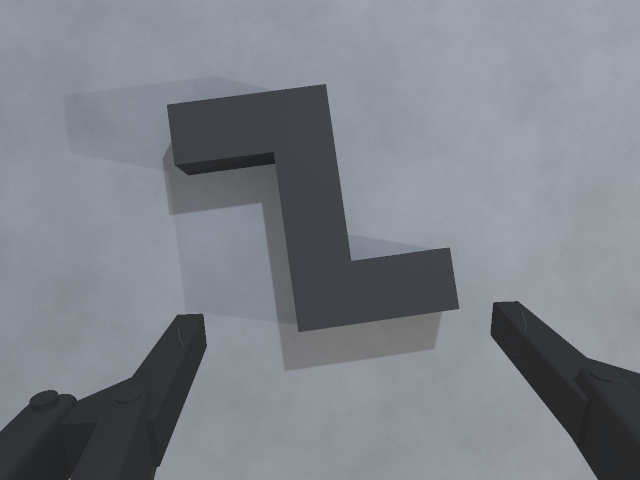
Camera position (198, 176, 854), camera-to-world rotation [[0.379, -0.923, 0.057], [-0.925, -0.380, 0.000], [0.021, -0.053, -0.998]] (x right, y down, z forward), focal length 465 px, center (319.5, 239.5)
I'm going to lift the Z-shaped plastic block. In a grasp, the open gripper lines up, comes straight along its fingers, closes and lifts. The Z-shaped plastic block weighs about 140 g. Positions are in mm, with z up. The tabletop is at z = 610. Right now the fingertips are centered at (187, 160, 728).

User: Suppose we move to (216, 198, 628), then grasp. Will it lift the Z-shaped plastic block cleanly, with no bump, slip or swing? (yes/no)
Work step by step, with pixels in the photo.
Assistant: Open fingertips: (201, 216) and (360, 210)
Their height above the table: 18 mm
Way in: clear.
The fingers overlap it by 10 mm from their tips.
Width at the pads: 29 mm
Once gripped, the pads press on it head-on.
Weight: about 140 g
Center of mass: (312, 209)
The pads can hold that.
Answer: yes

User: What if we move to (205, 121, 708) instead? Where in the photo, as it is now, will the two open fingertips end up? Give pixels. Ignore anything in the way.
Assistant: (357, 317) and (600, 307)

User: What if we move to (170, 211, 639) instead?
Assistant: (129, 295) and (298, 288)
